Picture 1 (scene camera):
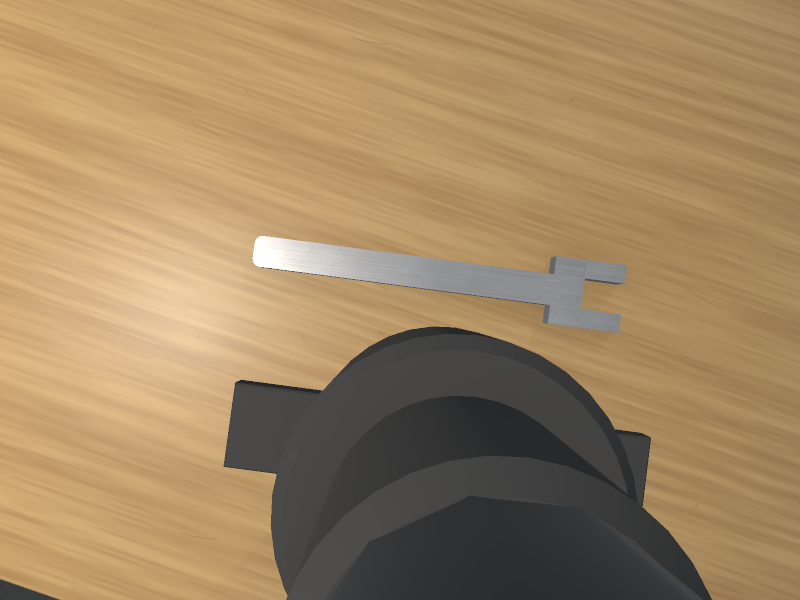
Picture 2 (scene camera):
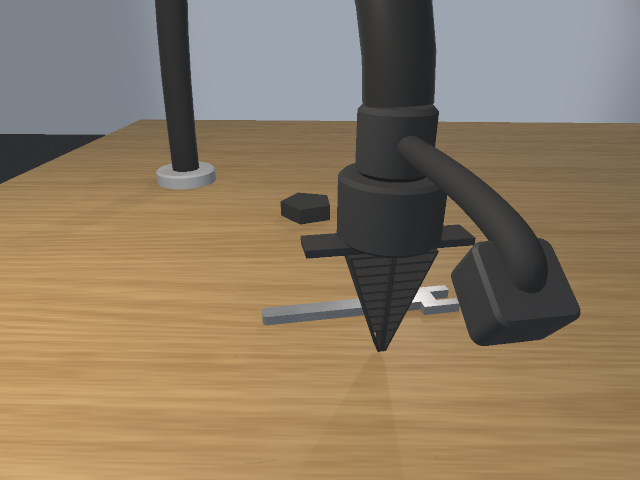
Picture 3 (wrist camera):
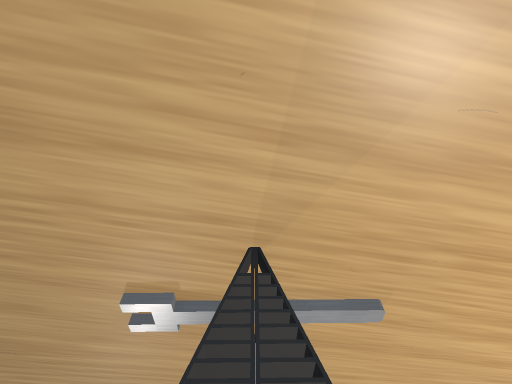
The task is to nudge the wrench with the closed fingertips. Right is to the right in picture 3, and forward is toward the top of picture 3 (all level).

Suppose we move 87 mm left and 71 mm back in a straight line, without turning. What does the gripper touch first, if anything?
The wrench
